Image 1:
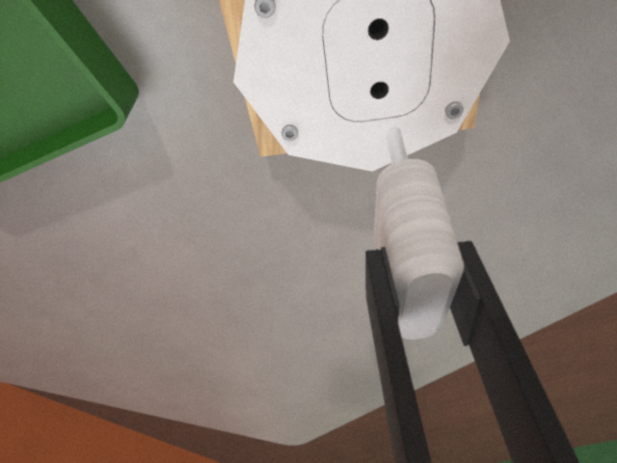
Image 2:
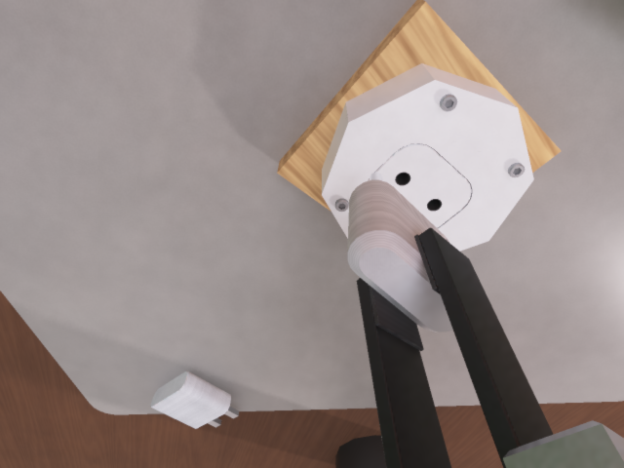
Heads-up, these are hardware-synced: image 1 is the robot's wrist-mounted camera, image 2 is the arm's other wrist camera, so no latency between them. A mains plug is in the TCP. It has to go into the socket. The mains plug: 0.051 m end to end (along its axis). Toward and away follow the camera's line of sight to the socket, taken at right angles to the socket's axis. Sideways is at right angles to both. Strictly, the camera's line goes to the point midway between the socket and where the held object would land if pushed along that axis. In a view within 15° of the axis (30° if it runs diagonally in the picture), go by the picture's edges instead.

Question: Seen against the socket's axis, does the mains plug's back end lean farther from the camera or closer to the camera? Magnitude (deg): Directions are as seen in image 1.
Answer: 6 degrees farther
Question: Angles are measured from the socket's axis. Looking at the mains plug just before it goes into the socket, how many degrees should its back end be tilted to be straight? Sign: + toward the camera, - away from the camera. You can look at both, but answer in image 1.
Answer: +6°
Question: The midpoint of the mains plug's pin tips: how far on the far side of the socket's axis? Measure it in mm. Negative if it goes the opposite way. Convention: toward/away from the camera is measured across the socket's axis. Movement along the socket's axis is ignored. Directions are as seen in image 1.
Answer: 18.4
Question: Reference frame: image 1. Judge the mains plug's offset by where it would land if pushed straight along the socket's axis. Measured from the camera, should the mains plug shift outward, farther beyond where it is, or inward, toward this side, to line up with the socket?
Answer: Inward
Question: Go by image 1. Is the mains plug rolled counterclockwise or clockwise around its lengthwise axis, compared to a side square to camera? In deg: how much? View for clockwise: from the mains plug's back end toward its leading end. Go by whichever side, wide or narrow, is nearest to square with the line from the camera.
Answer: 12 degrees clockwise
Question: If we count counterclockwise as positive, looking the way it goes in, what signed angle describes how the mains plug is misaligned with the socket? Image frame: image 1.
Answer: -3°
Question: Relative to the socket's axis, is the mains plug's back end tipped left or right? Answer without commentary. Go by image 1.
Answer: left
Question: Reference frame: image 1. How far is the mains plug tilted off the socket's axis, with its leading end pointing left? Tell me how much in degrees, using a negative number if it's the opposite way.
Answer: -3
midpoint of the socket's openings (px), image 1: [378, 61]
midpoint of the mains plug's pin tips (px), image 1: [390, 157]
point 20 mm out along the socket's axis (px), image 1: [389, 93]
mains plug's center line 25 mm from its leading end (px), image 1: [404, 222]
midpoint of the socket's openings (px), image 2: [419, 192]
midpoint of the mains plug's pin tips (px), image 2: [395, 195]
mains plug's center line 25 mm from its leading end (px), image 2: [402, 234]
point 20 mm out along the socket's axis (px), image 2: [429, 220]
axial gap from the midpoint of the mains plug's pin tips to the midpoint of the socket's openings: 23.1 mm
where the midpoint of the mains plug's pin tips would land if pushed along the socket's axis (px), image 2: [386, 164]
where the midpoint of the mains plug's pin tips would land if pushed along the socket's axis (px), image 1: [379, 116]
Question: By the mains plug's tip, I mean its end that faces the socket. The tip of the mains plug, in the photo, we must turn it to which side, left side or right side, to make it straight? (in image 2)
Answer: left
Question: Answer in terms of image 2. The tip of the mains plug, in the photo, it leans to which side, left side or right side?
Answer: right
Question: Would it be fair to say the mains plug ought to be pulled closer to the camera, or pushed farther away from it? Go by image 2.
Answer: pushed
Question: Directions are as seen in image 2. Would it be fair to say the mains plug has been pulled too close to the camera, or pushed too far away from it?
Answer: pulled
